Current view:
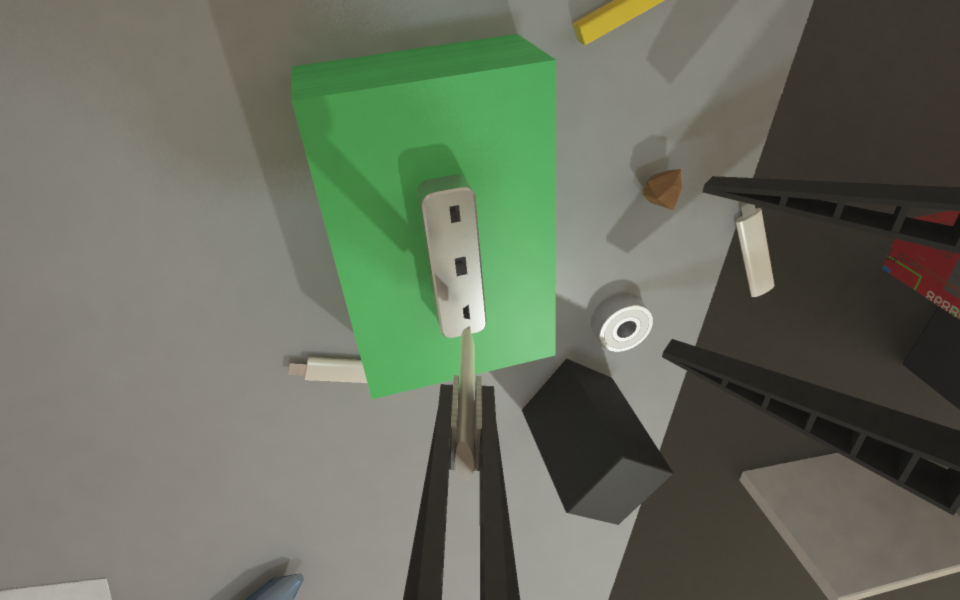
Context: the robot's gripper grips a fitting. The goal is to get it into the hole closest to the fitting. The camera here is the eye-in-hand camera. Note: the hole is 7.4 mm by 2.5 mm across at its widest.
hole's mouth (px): (466,312)
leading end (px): (468,333)
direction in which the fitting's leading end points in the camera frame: [-0.01, -0.48, 0.88]
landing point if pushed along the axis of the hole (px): (461,316)
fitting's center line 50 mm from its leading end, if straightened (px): (508,436)
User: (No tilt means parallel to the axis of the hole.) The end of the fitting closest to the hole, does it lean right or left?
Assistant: It leans right.
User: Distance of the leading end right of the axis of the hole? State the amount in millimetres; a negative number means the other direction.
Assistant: -2
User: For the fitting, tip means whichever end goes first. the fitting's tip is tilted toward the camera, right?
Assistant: no
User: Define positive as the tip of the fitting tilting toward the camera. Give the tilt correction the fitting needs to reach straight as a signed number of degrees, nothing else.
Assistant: 11
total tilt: 16°
